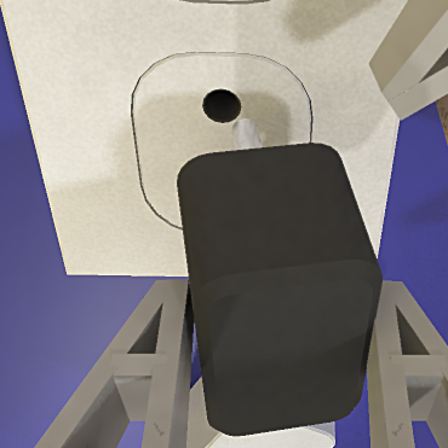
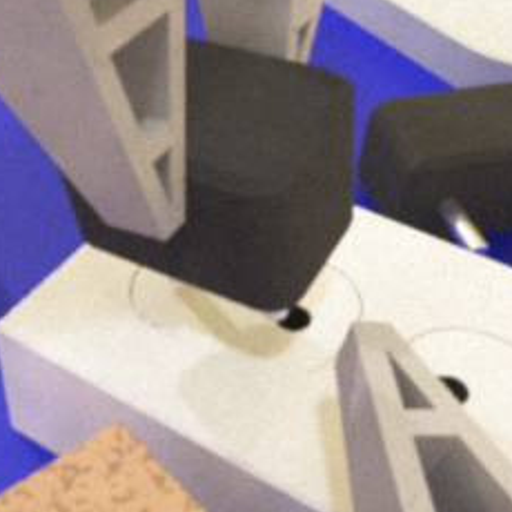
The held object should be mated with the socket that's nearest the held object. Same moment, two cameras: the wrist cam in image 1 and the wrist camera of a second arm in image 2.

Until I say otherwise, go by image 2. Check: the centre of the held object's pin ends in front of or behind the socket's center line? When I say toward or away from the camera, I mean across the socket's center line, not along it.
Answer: in front
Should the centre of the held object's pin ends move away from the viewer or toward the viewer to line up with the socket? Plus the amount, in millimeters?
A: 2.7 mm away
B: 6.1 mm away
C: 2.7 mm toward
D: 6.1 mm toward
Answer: A
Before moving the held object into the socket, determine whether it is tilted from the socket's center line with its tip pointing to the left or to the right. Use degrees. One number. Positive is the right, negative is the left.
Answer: 9
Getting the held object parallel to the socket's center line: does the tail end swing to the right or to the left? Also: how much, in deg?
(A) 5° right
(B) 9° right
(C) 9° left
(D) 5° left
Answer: B
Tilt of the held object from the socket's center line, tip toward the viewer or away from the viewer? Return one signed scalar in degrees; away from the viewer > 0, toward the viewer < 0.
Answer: 7
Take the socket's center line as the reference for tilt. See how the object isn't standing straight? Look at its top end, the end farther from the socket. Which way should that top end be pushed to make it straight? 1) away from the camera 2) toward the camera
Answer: 1
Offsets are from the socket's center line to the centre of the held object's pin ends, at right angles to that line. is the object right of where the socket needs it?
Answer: no
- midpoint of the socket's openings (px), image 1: [223, 153]
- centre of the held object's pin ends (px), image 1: [245, 170]
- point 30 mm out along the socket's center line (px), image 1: [212, 269]
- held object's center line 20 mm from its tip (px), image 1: [264, 253]
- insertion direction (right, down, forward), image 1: [-0.02, -0.71, 0.71]
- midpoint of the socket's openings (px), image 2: [244, 294]
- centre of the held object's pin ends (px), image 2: [224, 293]
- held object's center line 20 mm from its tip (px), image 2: [210, 210]
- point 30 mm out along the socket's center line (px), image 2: [260, 152]
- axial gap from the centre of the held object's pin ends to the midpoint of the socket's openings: 2.7 mm
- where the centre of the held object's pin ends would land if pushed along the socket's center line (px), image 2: [223, 304]
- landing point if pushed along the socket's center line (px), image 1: [246, 162]
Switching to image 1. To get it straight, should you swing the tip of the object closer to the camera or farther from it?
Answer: farther
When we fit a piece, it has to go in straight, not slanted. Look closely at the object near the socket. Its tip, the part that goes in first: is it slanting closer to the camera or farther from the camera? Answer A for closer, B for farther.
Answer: A
